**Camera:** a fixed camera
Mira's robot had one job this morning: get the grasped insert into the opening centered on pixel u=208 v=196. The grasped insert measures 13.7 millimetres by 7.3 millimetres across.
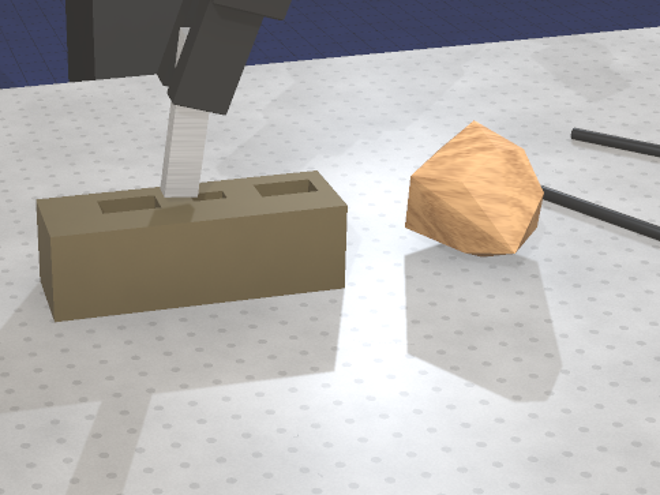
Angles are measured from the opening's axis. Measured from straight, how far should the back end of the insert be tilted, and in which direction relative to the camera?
5°, away from the camera

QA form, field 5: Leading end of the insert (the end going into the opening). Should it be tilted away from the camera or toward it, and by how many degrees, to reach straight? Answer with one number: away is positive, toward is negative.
-5°

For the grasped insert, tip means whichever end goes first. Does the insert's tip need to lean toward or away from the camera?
It needs to lean toward the camera.

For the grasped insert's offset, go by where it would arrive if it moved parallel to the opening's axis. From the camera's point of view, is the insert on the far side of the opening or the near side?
The near side

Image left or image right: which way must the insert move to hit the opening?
Image right

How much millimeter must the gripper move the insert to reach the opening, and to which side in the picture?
11.6 mm to the right

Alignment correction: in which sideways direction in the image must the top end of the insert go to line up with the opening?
Left
